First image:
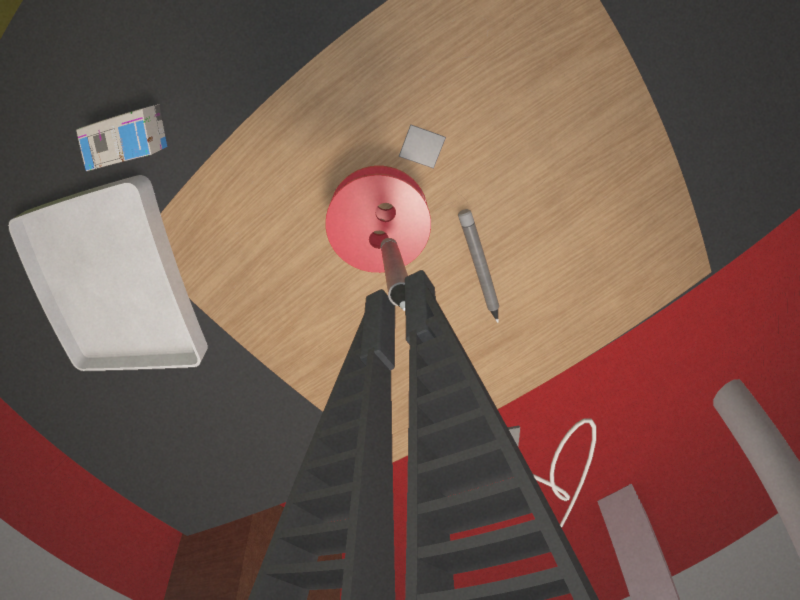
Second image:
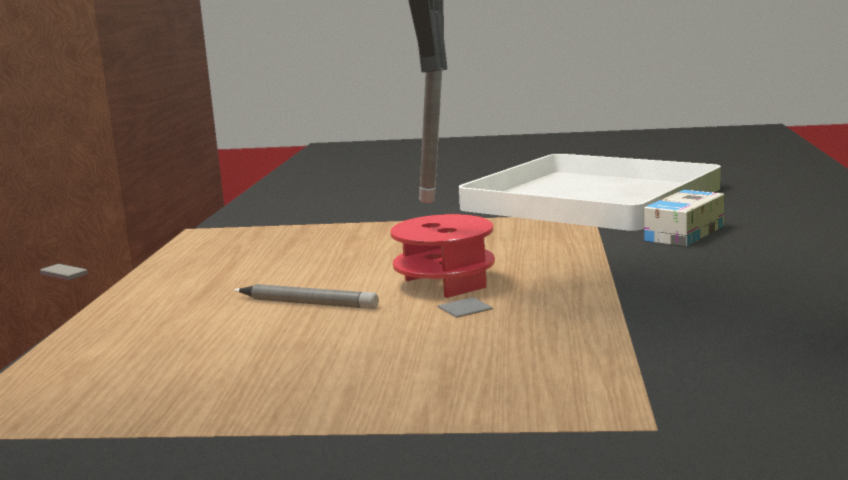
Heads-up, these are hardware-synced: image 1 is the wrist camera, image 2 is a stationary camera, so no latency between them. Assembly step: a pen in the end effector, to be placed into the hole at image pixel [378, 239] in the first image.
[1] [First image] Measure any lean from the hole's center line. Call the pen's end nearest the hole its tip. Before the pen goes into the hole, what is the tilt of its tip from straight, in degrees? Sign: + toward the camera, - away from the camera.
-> -11°
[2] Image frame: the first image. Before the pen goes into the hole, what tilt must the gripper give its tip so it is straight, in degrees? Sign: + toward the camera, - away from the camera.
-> +11°
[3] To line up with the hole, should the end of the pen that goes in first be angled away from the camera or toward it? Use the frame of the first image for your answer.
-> toward
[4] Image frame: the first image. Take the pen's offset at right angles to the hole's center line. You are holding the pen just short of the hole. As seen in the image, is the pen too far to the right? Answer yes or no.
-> Yes
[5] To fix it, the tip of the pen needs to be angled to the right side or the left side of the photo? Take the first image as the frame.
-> It needs to be angled to the right side.
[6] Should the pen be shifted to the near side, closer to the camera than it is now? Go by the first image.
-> No
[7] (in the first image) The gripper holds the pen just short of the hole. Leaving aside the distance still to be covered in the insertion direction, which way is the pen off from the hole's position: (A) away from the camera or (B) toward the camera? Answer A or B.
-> B
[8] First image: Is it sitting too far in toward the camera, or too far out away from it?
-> Too far in toward the camera
